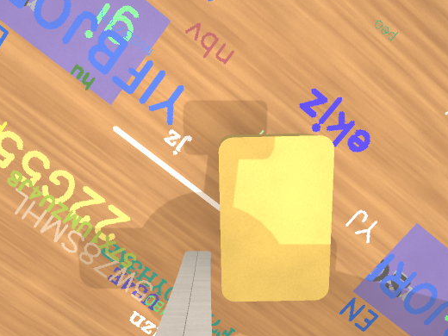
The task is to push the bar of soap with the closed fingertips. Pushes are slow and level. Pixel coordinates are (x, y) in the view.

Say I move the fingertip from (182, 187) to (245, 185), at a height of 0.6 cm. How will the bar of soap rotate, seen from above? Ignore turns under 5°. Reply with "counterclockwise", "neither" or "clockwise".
clockwise

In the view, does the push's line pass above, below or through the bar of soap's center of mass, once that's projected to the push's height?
Above it

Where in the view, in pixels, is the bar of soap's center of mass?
(270, 213)

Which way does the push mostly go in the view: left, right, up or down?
right
